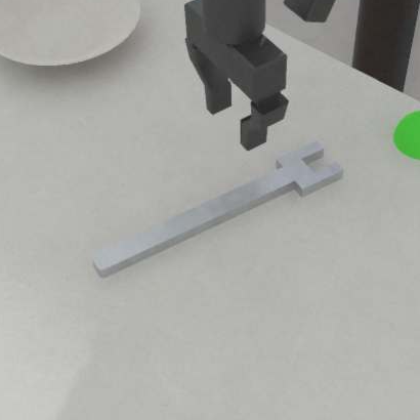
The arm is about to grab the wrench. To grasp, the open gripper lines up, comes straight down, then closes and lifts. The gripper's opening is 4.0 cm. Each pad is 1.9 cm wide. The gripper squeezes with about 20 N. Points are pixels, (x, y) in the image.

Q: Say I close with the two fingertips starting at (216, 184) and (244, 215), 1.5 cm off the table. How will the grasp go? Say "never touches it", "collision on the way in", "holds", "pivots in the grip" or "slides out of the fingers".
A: never touches it
